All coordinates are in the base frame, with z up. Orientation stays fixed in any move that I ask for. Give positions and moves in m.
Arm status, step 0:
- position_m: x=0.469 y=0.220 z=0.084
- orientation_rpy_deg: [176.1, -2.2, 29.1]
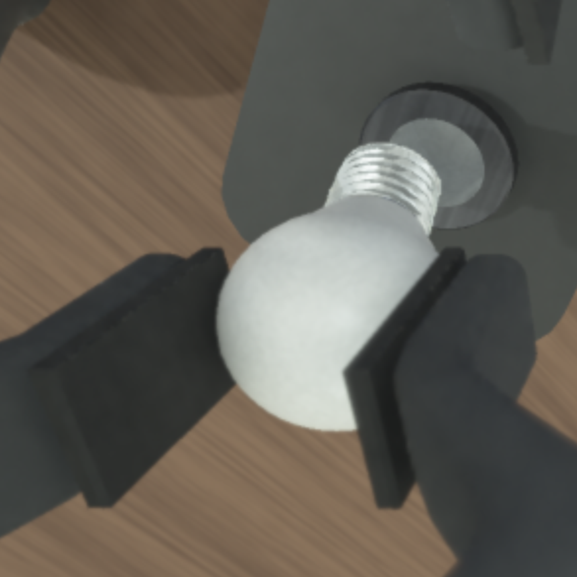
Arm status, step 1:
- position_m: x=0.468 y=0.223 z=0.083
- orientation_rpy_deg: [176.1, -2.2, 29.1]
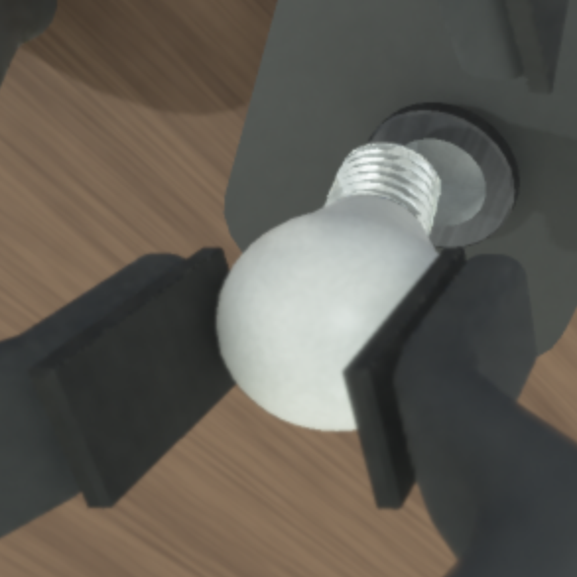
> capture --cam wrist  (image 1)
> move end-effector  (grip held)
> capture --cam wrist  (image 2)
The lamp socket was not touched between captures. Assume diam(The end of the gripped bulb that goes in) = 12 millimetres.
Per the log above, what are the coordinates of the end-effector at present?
x=0.468 y=0.223 z=0.083
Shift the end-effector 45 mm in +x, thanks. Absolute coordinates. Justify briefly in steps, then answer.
Now at x=0.468 y=0.223 z=0.083
Move by x=0.045 y=0.000 z=0.000
x: 0.468 + 0.045 = 0.513
y: 0.223 + 0.000 = 0.223
z: 0.083 + 0.000 = 0.083
=> x=0.513 y=0.223 z=0.083
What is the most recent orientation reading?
[176.1, -2.2, 29.1]
